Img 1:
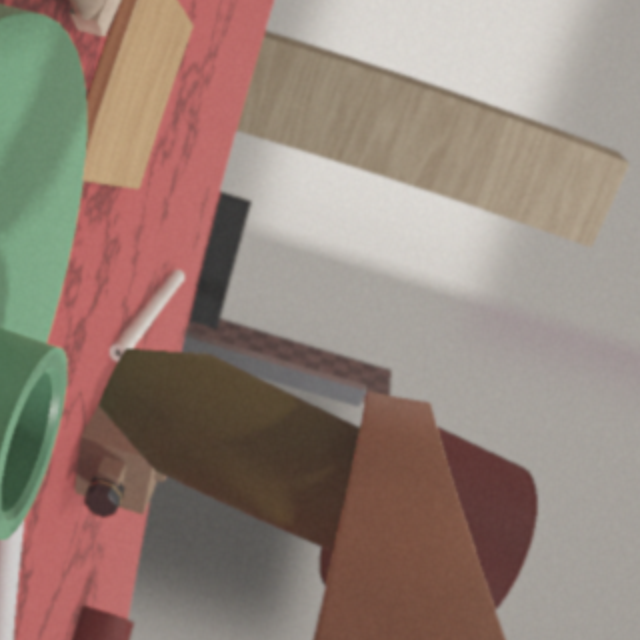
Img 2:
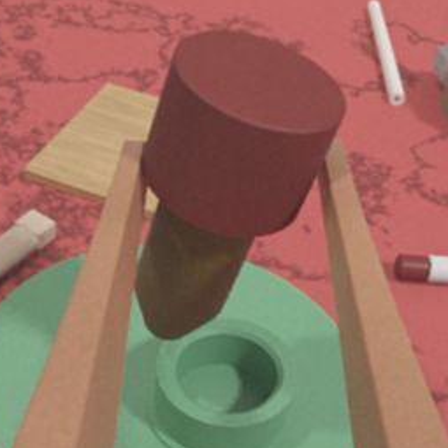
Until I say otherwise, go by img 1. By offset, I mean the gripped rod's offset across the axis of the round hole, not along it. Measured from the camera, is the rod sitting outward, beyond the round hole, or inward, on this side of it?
Inward

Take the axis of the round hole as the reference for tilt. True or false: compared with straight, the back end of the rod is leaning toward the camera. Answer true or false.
false

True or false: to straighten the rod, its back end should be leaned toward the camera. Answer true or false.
true

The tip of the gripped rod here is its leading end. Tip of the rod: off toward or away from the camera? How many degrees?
Toward, 6°

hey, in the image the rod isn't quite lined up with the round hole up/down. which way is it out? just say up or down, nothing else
up

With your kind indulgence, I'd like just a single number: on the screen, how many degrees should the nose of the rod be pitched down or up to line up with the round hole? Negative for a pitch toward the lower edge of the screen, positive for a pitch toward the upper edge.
-9°

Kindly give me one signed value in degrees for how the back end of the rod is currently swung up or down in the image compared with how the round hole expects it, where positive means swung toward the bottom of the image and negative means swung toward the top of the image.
+9°
